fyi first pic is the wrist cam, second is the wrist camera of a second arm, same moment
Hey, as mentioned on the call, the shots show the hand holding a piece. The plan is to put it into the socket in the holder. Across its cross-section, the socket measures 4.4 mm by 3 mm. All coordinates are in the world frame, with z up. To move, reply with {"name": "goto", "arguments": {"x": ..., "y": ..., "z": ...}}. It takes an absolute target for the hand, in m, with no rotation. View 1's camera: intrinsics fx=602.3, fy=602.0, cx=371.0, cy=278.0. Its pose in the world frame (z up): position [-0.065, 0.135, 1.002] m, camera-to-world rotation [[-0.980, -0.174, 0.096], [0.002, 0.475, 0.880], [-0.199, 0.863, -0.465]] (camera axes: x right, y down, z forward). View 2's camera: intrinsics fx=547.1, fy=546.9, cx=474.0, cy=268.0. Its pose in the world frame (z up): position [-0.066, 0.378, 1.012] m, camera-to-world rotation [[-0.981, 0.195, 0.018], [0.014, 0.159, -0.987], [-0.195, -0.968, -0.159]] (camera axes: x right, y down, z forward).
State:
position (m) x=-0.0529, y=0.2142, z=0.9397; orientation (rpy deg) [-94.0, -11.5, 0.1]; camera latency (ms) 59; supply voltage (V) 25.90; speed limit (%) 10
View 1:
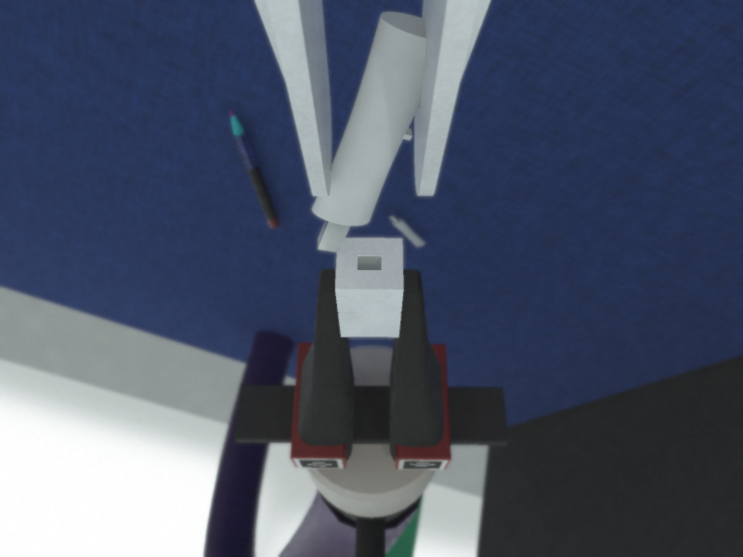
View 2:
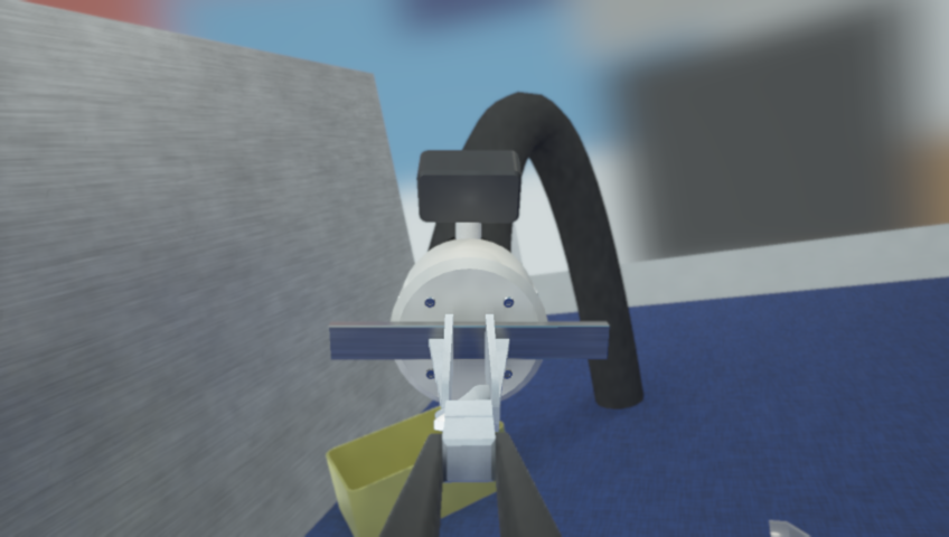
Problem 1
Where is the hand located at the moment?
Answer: x=-0.0529, y=0.2142, z=0.9397
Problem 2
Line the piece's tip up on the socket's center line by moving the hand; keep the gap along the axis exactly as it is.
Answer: {"name": "goto", "arguments": {"x": -0.0611, "y": 0.2142, "z": 0.9408}}
